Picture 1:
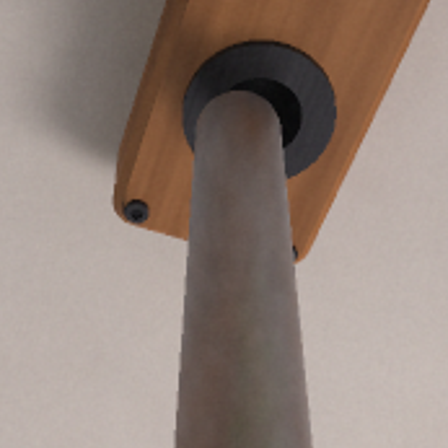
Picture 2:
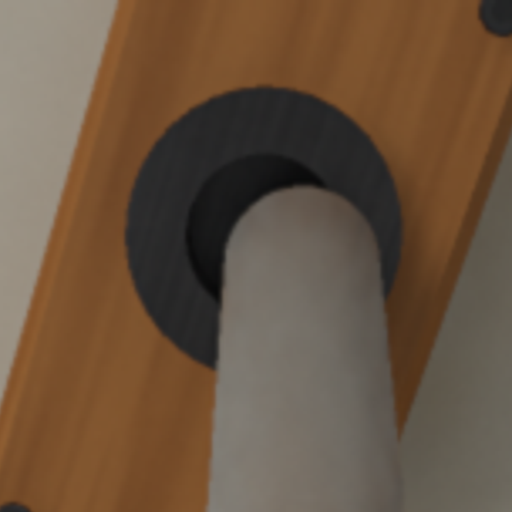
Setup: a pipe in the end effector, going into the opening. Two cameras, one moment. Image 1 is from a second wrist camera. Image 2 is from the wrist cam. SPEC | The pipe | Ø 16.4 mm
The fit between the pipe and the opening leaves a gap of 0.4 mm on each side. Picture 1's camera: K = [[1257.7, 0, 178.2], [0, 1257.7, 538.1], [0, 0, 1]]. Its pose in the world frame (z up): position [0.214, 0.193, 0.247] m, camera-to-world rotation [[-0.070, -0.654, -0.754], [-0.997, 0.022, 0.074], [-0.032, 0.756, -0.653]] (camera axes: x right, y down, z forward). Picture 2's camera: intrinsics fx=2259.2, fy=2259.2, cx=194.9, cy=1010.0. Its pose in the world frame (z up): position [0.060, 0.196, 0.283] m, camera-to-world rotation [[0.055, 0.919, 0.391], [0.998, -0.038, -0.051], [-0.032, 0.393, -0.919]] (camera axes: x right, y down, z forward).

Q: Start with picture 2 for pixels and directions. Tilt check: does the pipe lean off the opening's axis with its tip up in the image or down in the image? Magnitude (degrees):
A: 13° up

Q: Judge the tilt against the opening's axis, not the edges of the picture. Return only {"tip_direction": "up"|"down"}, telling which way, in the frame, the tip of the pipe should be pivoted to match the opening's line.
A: {"tip_direction": "down"}

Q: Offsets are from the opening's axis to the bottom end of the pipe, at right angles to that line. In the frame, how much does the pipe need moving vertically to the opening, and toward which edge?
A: 2.2 mm, toward the top edge

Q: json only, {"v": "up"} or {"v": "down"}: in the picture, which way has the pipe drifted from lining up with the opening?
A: {"v": "down"}
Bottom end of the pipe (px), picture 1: [238, 134]
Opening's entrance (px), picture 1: [258, 118]
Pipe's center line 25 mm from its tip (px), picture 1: [238, 181]
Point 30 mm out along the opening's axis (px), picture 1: [260, 206]
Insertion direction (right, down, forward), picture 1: [0.03, -0.76, 0.65]
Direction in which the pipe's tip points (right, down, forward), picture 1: [0.03, -0.59, 0.81]
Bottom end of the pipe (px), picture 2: [301, 265]
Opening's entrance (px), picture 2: [263, 236]
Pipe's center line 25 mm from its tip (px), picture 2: [303, 349]
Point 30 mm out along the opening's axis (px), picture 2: [262, 260]
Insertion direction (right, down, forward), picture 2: [0.03, -0.39, 0.92]
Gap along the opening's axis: 9.5 mm
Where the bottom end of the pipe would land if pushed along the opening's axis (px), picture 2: [300, 258]
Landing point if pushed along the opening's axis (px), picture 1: [238, 107]
